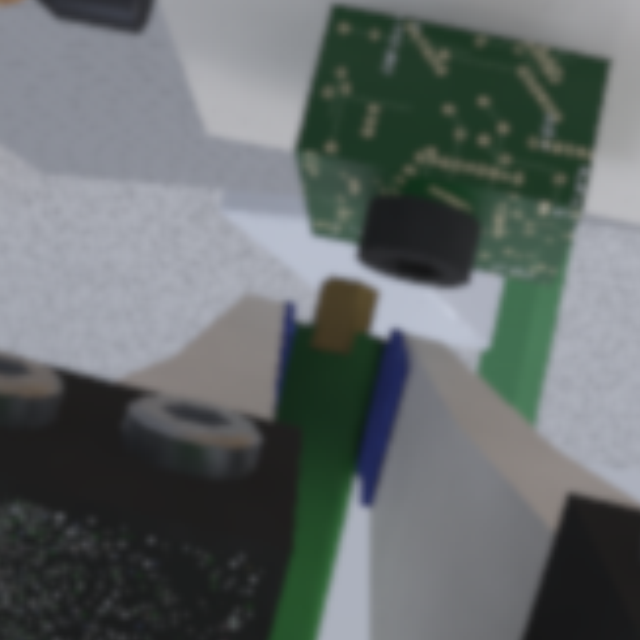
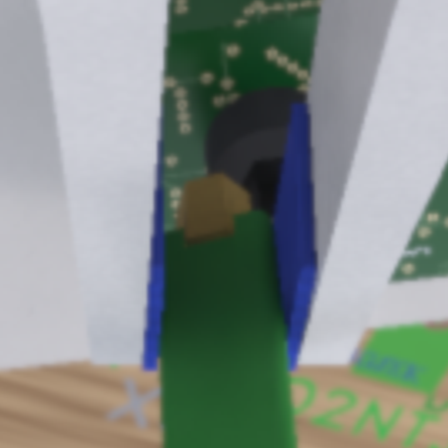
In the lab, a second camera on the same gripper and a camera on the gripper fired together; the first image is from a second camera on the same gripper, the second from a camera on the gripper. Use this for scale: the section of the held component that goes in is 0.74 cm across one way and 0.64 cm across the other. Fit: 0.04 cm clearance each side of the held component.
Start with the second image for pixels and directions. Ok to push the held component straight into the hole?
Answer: Not yet. Roll the held component 9° clockwise, as seen from its back end. Shift the held component 6.6 mm right and 2.3 mm to the far side. Then guide it straight in.
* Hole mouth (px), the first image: (412, 268)
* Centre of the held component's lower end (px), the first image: (350, 285)
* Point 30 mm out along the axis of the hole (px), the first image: (357, 509)
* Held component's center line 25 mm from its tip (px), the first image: (302, 488)
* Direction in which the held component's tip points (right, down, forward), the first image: [0.23, -0.95, 0.20]
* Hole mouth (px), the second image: (279, 187)
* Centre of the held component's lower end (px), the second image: (211, 201)
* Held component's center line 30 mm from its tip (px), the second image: (227, 412)
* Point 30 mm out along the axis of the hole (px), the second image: (301, 392)
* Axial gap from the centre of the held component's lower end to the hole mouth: 4.2 mm
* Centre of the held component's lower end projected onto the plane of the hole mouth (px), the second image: (210, 175)
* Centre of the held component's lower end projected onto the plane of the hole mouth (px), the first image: (358, 252)
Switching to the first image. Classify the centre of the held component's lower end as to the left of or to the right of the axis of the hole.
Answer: Left
